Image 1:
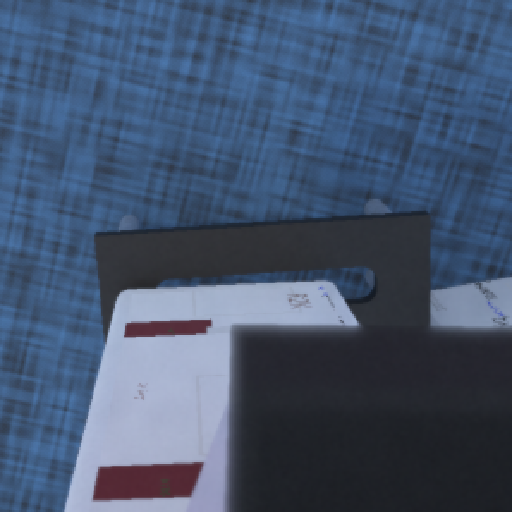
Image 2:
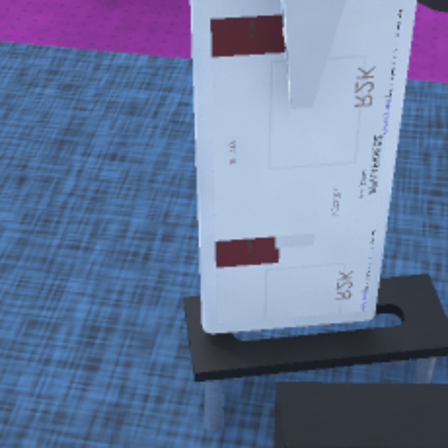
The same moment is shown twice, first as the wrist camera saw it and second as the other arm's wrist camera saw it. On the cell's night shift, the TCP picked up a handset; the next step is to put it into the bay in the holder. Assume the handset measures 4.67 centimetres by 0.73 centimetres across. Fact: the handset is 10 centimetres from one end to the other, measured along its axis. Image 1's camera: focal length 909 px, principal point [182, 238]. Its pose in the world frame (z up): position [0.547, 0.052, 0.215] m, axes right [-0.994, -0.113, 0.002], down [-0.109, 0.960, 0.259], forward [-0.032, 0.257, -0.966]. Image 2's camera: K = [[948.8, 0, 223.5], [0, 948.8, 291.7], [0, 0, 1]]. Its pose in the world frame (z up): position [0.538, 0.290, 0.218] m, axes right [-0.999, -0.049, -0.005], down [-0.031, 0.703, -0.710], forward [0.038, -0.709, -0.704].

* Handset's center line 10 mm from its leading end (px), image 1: [229, 314]
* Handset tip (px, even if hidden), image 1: [226, 300]
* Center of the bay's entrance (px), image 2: [318, 322]
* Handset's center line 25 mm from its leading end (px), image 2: [292, 250]
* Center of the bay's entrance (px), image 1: [266, 291]
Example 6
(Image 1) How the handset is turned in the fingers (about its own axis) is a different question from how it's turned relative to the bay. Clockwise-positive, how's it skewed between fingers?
-3°
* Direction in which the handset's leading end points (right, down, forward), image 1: [0.00, -0.22, 0.98]
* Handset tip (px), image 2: [288, 321]
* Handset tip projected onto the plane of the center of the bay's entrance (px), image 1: [226, 296]
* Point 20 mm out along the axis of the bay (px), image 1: [275, 324]
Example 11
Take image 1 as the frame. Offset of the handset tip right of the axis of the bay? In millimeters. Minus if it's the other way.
-8.5
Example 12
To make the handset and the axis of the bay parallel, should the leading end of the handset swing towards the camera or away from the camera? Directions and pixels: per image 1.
Towards
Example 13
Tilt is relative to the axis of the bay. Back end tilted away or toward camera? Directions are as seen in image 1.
toward
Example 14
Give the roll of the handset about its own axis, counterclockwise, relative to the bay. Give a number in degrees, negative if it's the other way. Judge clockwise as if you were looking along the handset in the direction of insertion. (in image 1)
-1
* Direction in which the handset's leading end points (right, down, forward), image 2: [0.01, 0.74, 0.67]
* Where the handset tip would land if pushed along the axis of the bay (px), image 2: [288, 326]
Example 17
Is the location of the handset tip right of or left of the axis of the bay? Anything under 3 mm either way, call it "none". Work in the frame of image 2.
Left
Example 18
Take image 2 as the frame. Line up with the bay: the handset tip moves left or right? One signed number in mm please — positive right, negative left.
8.1
